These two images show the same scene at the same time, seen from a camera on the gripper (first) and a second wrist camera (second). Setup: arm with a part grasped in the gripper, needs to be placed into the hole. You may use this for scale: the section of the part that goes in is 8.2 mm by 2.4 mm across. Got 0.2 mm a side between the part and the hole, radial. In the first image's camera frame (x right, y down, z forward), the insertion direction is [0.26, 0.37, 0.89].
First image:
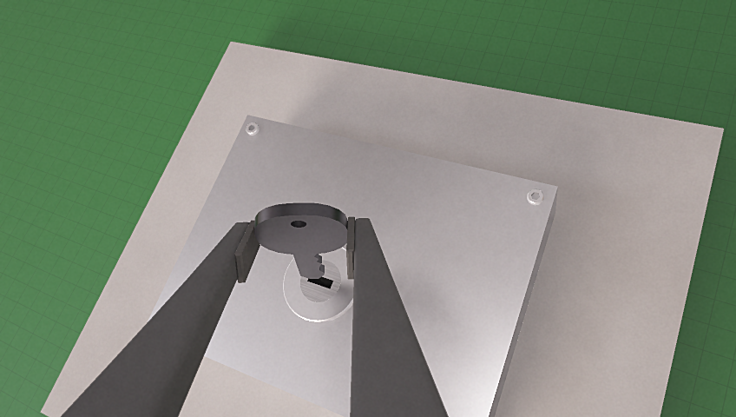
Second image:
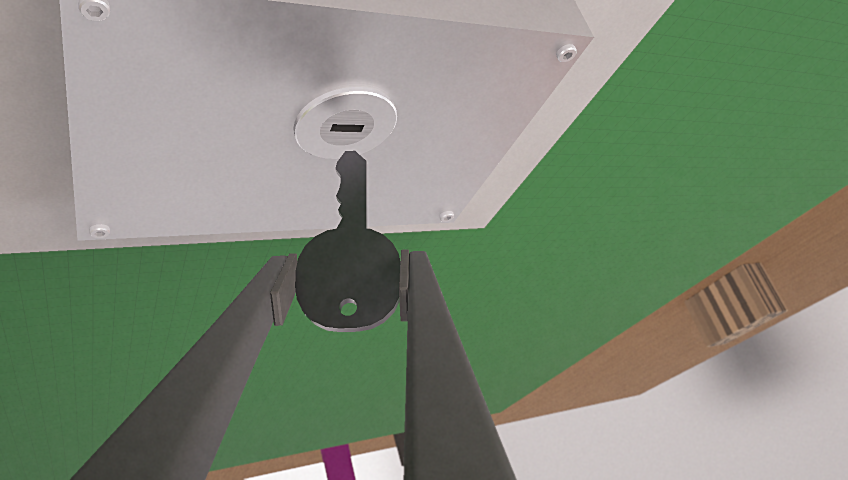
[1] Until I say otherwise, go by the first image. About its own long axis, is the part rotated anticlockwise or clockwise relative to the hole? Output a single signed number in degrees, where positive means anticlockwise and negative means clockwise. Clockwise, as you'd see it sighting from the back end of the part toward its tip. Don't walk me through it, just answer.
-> +24
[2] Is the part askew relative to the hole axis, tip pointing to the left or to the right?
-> left
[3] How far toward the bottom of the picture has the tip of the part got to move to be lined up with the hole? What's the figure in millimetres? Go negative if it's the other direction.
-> 0
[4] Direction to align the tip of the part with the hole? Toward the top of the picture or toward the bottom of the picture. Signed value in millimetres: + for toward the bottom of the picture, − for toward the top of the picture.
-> 0
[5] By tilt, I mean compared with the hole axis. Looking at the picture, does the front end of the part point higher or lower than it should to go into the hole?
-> lower
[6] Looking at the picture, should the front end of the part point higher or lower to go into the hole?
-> higher
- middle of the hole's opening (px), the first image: (320, 280)
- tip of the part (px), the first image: (314, 275)
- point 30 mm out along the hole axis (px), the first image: (284, 253)
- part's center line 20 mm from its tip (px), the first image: (307, 249)
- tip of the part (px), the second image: (350, 153)
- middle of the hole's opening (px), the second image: (347, 128)
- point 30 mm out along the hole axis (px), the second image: (375, 227)
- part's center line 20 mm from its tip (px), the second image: (349, 226)
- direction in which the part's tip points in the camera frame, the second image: [-0.03, -0.93, 0.37]
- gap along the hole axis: 8 mm
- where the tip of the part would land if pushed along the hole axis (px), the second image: (343, 128)
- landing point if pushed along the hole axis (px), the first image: (322, 281)
